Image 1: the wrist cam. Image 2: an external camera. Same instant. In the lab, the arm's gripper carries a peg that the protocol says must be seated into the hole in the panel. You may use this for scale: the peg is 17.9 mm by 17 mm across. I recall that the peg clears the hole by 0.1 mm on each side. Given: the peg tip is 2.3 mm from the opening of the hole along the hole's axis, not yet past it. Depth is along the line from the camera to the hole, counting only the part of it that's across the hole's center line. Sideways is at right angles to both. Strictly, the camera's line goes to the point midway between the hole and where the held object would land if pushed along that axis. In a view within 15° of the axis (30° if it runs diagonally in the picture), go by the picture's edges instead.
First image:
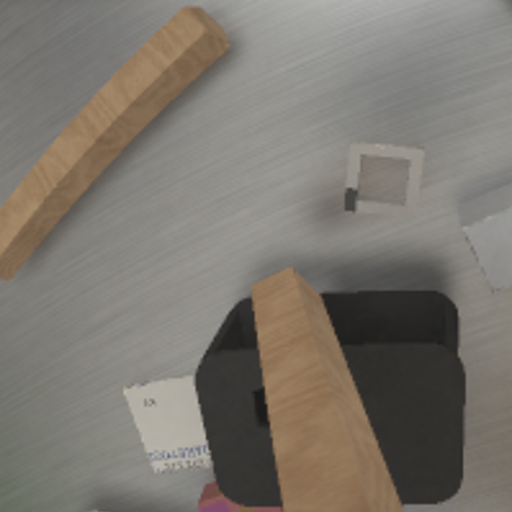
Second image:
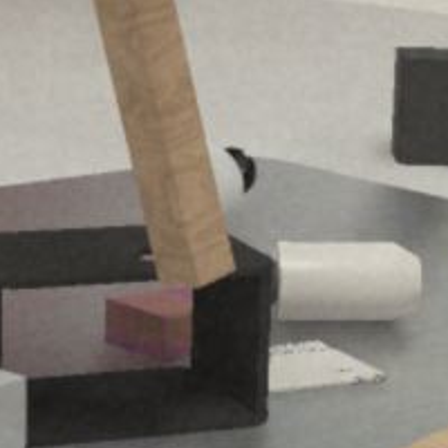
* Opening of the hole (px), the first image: (281, 408)
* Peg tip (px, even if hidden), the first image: (283, 300)
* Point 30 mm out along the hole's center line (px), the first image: (261, 471)
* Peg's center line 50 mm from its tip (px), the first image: (306, 392)
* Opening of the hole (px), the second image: (167, 254)
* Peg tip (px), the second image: (197, 276)
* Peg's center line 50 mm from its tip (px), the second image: (151, 76)
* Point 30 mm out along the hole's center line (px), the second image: (170, 136)
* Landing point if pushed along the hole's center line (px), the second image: (197, 285)
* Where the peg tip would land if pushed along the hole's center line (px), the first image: (284, 296)

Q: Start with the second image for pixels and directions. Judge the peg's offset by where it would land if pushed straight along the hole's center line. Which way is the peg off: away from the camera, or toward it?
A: toward

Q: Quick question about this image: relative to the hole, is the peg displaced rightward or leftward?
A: It's displaced rightward.

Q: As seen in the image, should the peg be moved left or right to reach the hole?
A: Left

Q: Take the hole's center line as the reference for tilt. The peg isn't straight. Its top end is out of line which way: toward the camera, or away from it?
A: toward

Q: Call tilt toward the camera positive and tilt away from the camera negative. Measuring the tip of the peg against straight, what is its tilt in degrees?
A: -5°

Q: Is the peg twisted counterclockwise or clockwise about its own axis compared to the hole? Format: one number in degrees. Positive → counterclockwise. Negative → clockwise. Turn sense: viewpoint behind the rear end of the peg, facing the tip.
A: 0

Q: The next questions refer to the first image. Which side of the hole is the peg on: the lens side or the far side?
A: the lens side

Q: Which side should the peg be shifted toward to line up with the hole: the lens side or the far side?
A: the far side
